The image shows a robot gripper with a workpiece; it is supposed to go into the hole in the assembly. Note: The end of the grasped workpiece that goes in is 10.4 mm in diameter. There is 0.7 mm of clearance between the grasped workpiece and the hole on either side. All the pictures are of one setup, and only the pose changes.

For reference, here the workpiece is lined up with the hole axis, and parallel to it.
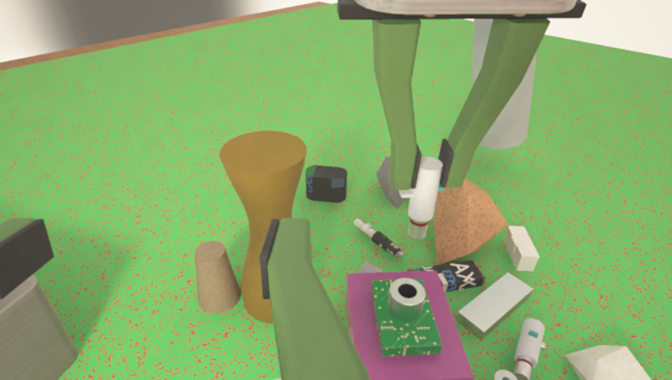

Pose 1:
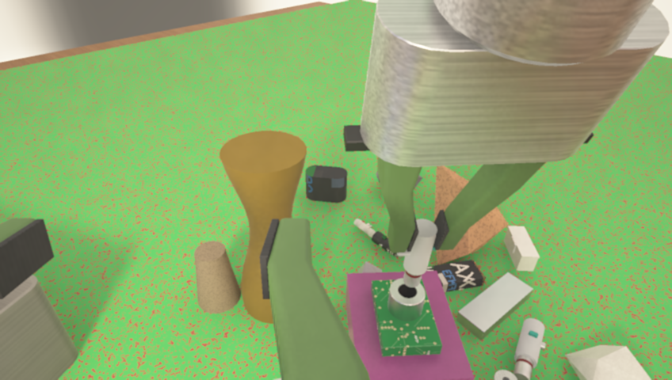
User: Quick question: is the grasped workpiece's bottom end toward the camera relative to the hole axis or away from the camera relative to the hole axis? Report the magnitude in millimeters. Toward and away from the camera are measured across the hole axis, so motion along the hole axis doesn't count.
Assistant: Toward, 3.3 mm
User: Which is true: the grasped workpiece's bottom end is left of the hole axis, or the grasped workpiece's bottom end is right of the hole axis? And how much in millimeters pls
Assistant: Right, 1.4 mm
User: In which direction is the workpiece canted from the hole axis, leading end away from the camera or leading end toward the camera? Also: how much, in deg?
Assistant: Away, 6 deg
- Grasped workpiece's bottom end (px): (411, 280)
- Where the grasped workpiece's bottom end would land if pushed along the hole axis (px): (409, 295)
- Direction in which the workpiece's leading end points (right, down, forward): [-0.03, 0.75, 0.66]

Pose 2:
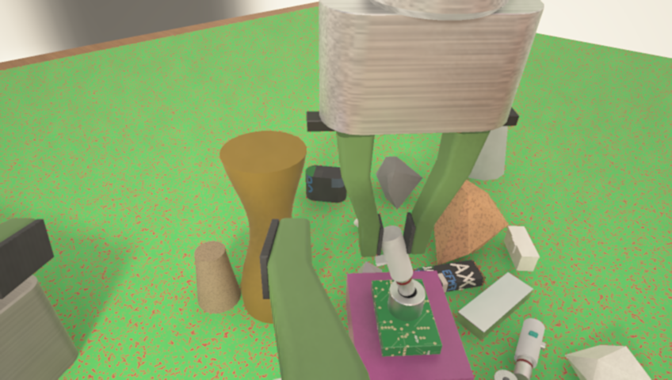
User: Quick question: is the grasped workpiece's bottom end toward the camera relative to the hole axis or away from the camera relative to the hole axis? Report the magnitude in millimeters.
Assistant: Toward, 1.4 mm
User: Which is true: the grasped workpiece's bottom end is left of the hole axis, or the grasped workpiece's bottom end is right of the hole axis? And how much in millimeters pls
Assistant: Left, 0.5 mm
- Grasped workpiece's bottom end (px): (406, 289)
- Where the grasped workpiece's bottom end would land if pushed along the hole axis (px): (406, 292)
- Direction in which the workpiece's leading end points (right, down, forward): [0.30, 0.81, 0.50]

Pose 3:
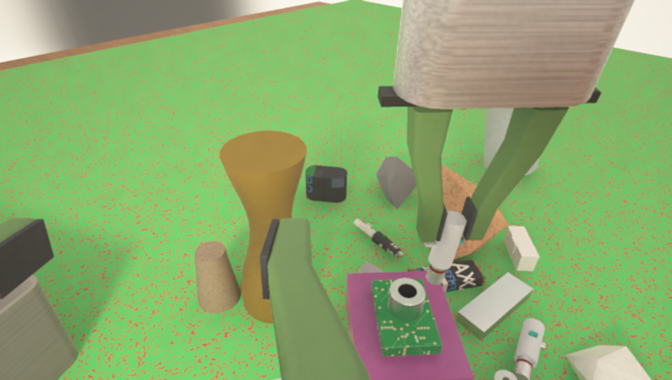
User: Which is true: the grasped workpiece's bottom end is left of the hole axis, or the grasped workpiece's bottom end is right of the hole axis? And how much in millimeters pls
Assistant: Right, 14.9 mm
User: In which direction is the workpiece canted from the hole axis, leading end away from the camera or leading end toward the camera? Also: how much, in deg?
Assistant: Toward, 4 deg
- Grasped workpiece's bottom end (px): (434, 279)
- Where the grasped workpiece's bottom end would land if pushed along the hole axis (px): (430, 293)
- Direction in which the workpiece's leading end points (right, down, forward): [-0.11, 0.84, 0.53]

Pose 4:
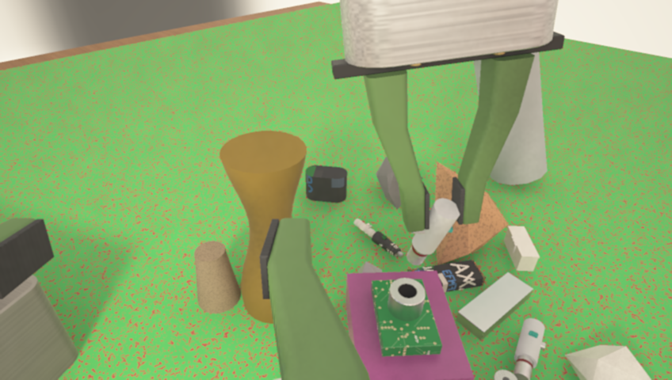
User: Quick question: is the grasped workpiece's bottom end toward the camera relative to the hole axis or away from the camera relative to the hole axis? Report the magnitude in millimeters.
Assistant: Toward, 2.0 mm
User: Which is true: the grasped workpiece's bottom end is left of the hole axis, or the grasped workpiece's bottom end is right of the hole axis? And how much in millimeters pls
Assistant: Right, 0.9 mm
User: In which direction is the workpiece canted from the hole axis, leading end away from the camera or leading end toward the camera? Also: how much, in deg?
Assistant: Away, 9 deg
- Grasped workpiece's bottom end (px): (414, 258)
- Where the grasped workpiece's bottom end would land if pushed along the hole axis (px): (408, 293)
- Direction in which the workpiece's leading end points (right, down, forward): [-0.22, 0.66, 0.72]

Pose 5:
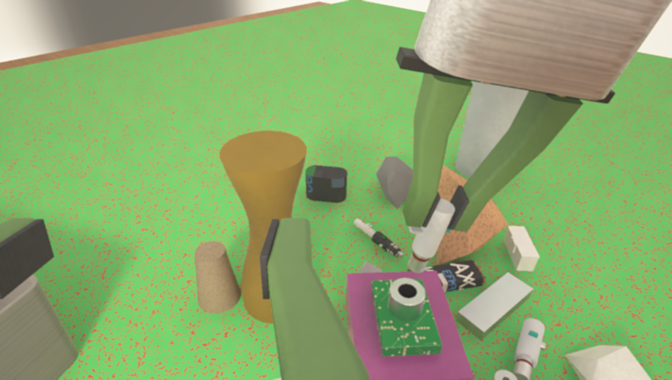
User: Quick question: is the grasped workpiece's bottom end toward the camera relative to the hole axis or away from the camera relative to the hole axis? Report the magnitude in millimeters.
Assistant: Toward, 2.2 mm
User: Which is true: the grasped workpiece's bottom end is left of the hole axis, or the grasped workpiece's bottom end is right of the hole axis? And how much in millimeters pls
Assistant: Right, 2.5 mm
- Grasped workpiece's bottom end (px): (415, 266)
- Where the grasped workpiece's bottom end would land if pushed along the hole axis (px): (411, 294)
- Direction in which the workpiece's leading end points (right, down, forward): [-0.20, 0.80, 0.56]
